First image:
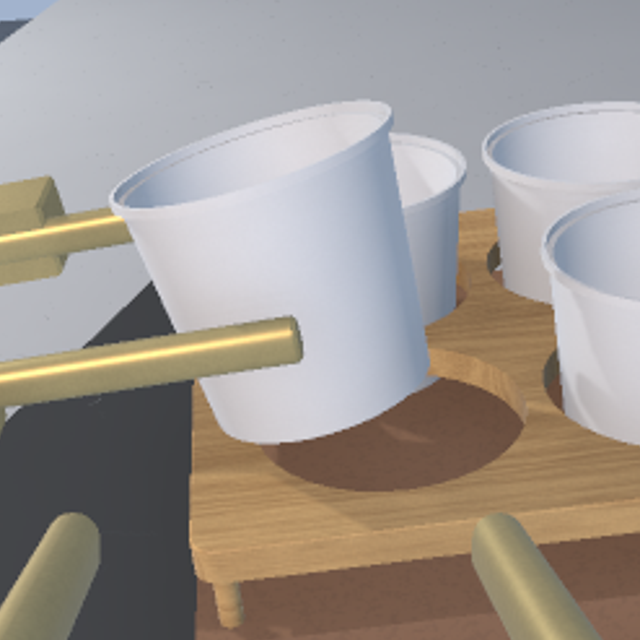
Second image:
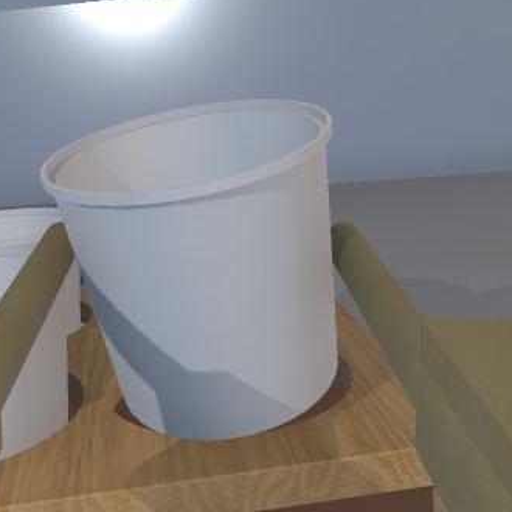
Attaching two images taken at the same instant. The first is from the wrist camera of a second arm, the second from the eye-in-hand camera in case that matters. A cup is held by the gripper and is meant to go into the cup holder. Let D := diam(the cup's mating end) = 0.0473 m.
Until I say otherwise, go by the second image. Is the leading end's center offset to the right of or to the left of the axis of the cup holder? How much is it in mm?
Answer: 0 mm
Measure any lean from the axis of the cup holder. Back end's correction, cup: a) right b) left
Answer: a
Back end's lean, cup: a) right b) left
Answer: b
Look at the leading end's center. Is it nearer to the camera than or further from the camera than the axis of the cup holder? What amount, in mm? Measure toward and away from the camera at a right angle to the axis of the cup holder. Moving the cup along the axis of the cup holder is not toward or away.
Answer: 14 mm nearer
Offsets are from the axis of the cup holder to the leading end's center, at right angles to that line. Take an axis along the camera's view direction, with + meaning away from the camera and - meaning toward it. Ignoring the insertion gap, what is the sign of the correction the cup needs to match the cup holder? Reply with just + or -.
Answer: +
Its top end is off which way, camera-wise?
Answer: Toward the camera.
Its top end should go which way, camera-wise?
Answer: Away from the camera.
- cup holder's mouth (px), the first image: (389, 412)
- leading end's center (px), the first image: (322, 386)
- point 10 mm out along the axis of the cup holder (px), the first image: (385, 372)
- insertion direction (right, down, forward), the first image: [0.12, 0.86, 0.49]
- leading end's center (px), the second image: (229, 367)
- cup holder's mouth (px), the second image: (228, 377)
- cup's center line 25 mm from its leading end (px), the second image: (209, 265)
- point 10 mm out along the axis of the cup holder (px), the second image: (224, 336)
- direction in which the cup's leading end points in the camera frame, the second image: [0.18, 0.95, 0.26]
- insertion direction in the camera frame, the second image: [0.09, 0.99, 0.08]
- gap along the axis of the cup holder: 8 mm
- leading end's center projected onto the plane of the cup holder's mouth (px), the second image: (232, 402)
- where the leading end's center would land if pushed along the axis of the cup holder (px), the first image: (326, 417)
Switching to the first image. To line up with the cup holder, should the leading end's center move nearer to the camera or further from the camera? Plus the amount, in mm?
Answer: 1 mm nearer
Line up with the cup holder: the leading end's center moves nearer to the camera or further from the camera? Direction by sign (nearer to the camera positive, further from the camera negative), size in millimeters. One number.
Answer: 1
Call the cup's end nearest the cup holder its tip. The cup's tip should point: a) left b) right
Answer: a
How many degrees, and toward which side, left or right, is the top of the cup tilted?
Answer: 10.3 degrees, left
